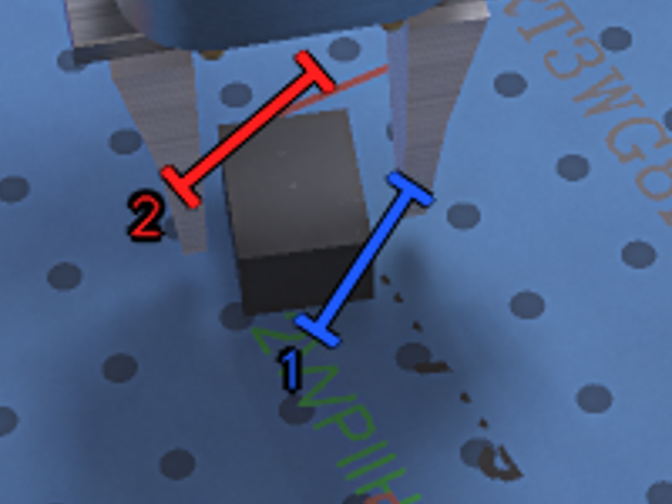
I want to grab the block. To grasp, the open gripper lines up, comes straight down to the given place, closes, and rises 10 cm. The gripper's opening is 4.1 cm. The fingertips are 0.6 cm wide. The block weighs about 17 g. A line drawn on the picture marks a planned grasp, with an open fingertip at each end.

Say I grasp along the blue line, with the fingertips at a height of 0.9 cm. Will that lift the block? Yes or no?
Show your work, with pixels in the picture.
Open fingertips: (317, 330) and (410, 189)
Way in: clear.
The fingers overlap it by 1.0 cm from their tips.
They meet a corner or a slope.
That's too steep for friction to hold.
Answer: No
